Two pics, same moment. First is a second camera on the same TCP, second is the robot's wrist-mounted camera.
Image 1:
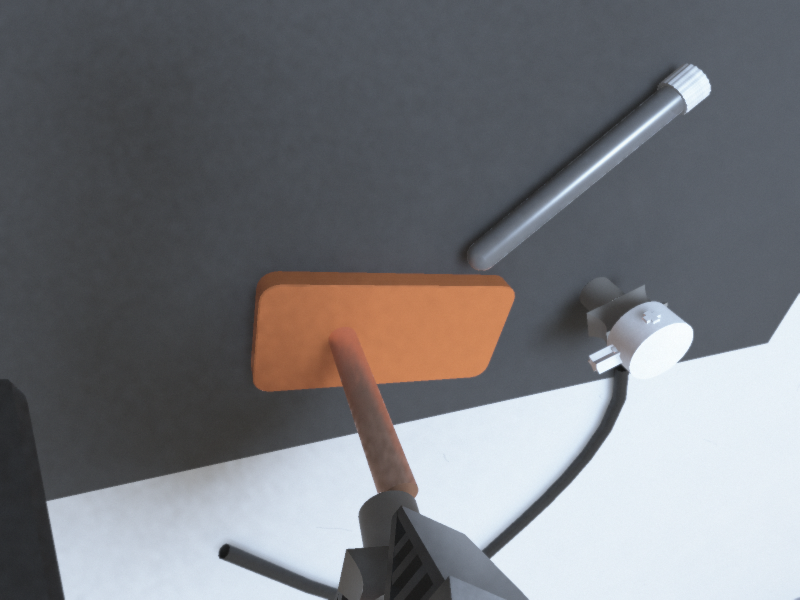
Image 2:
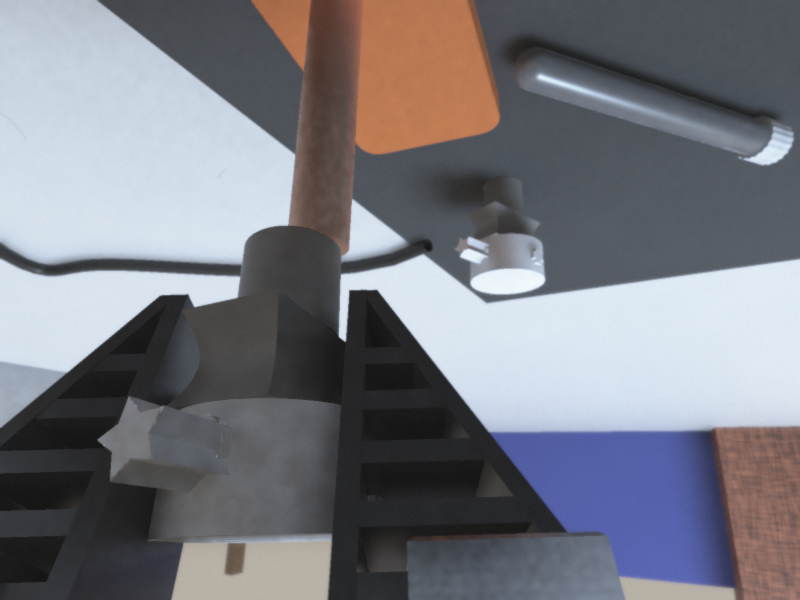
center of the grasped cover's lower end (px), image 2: x=293, y=251
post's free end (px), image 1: x=399, y=495
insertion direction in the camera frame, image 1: [-0.31, -0.57, 0.76]
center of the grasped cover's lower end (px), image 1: x=387, y=510
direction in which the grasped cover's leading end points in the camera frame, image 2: [-0.03, -0.89, 0.45]
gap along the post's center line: 2.1 mm
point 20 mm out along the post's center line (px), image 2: x=308, y=370
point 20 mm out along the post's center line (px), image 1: x=428, y=575
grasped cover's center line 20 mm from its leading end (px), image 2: x=283, y=376
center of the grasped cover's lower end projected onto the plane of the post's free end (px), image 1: x=385, y=503
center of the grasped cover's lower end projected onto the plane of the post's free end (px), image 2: x=295, y=239

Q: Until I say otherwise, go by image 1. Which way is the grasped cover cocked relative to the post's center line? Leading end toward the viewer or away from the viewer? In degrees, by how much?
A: 8° away

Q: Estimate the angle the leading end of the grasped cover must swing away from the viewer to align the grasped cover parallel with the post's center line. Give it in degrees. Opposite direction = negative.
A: -8

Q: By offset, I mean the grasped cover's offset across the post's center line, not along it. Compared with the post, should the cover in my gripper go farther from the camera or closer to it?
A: It should go closer to the camera.

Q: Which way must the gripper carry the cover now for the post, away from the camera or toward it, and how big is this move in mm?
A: Toward the camera, 0.7 mm.
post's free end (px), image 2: x=318, y=246

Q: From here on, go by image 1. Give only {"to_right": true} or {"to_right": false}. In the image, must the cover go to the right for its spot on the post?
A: {"to_right": true}

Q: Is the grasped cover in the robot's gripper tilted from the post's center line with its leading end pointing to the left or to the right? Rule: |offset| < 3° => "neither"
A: right
